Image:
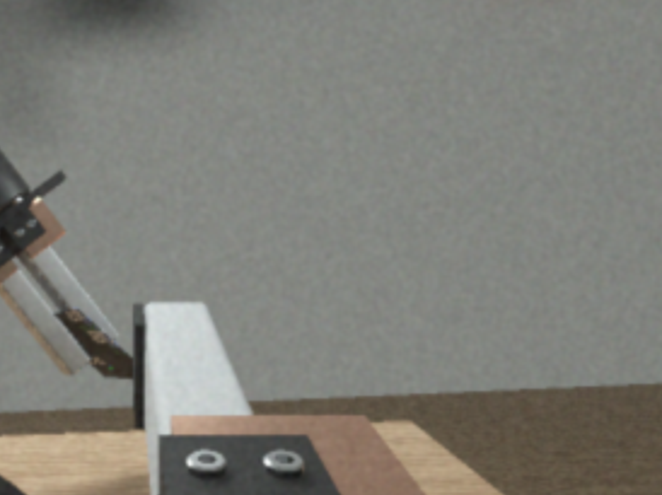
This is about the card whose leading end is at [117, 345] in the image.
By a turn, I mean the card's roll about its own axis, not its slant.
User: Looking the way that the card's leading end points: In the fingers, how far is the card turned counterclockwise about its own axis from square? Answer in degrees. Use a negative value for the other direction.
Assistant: -10
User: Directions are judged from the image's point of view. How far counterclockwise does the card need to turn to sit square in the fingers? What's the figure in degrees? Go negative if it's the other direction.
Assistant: -10
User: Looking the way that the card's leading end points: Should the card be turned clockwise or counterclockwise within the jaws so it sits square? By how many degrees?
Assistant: 10° counterclockwise
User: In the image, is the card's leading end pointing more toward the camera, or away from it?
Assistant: Toward
